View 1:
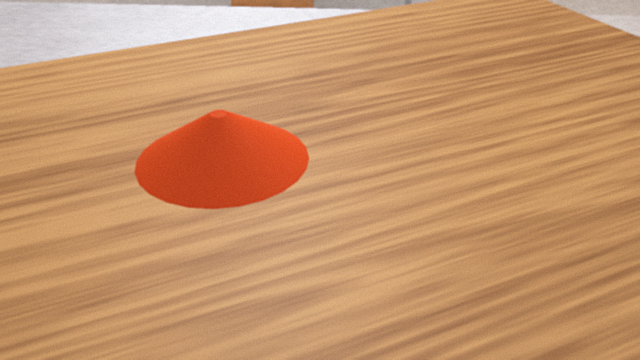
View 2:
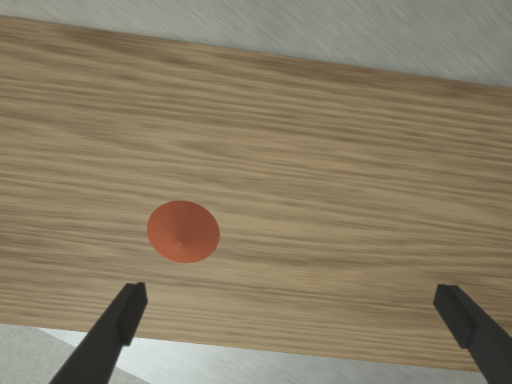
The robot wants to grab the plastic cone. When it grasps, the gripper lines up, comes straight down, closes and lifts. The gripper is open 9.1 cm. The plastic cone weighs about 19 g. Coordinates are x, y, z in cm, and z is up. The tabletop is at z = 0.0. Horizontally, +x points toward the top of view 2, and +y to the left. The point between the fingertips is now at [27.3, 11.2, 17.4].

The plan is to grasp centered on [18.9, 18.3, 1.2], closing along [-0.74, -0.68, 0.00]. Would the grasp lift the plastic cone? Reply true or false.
false
